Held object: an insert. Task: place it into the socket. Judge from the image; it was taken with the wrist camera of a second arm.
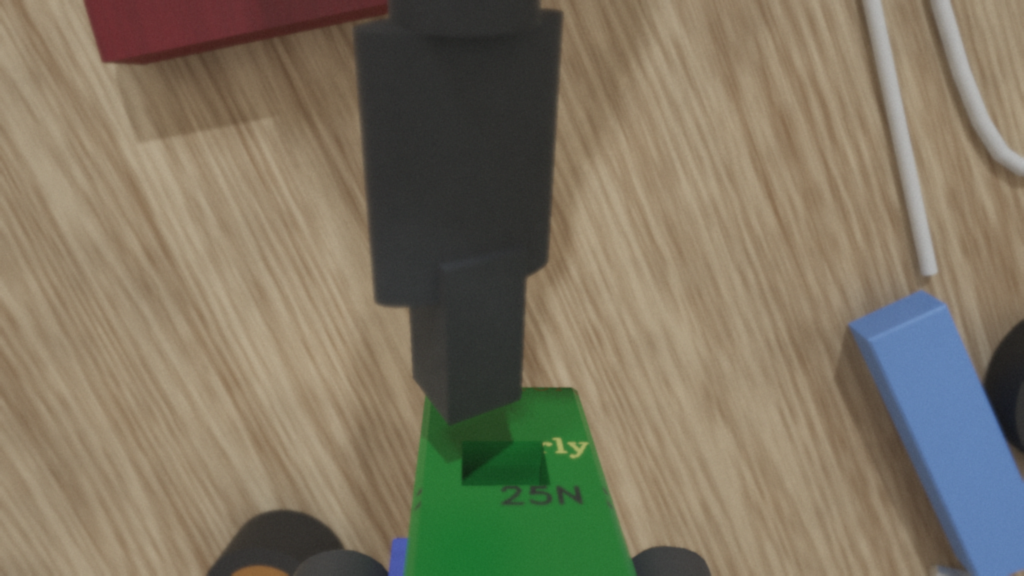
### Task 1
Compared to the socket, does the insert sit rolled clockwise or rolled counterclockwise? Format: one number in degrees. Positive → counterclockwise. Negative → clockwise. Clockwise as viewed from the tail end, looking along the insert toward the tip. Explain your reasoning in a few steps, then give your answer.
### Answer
Across its tip, its midline runs from (429, 403) to (501, 378)
Matched to the socket, that would run from (425, 391) to (506, 390)
So it's rolled about 28° counterclockwise
Answer: +28

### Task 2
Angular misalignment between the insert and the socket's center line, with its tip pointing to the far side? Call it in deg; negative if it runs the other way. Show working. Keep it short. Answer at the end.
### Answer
If it were straight, the insert would be seen about 64° from end-on
It's seen about 51° from end-on
Its tail end leans 64 - 51 = 13° to the near side, so its tip points to the far side
Answer: +13

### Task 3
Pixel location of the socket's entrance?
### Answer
(504, 462)

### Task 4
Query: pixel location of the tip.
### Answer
(466, 390)

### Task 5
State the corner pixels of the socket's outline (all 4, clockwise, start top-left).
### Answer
(462, 441), (542, 440), (550, 485), (461, 485)

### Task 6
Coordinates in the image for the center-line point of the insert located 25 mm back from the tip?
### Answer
(464, 65)

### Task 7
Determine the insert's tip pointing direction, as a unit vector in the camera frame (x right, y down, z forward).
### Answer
[-0.03, 0.86, 0.52]

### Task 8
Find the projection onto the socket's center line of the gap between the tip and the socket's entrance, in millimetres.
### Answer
6.3 mm

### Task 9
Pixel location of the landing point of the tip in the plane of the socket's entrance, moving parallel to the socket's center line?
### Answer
(465, 462)
